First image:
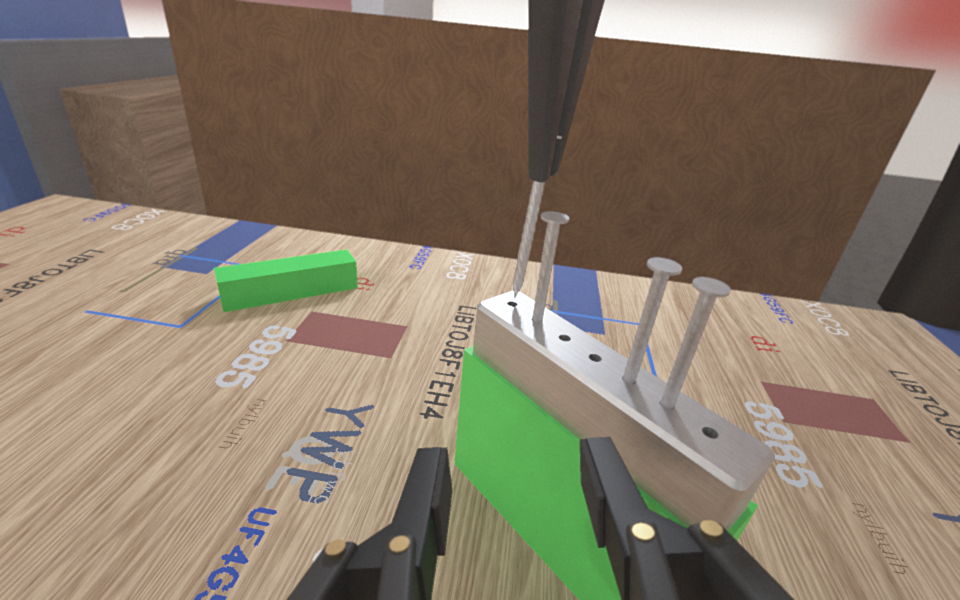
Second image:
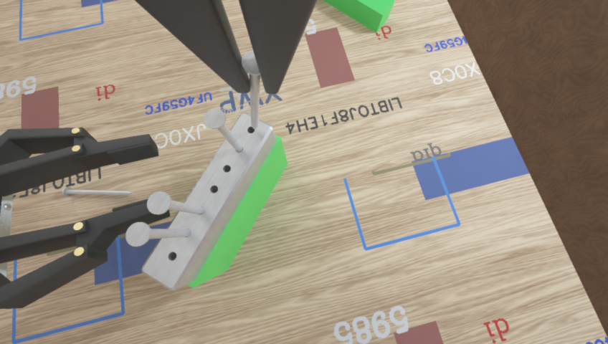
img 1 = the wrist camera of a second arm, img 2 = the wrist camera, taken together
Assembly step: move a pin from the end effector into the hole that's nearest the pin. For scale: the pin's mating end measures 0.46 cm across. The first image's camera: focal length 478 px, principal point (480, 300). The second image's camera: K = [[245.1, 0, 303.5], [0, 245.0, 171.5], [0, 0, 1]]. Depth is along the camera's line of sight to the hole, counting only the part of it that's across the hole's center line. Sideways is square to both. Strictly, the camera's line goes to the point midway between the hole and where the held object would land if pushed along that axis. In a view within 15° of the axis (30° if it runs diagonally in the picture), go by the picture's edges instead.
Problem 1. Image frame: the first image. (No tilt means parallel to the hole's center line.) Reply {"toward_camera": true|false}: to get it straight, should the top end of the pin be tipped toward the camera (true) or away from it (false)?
{"toward_camera": true}
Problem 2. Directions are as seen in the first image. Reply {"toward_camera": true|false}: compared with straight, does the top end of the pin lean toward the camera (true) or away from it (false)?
{"toward_camera": false}
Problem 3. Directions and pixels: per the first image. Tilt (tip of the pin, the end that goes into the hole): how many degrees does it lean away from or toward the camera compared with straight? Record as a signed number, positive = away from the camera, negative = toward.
-10.6°
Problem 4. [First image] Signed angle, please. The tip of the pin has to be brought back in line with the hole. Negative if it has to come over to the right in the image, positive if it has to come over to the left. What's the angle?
-3.7°
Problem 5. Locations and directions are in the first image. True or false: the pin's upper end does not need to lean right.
true
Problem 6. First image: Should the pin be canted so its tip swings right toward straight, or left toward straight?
Right
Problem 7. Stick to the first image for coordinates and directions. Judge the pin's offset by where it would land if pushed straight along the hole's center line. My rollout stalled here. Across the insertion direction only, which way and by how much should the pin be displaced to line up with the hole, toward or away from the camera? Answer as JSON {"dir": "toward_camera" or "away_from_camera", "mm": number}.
{"dir": "toward_camera", "mm": 2.6}
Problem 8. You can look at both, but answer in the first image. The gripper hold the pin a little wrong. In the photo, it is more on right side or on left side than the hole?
Right side
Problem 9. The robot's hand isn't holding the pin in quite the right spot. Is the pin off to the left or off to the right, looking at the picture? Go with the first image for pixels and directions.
It's off to the right.
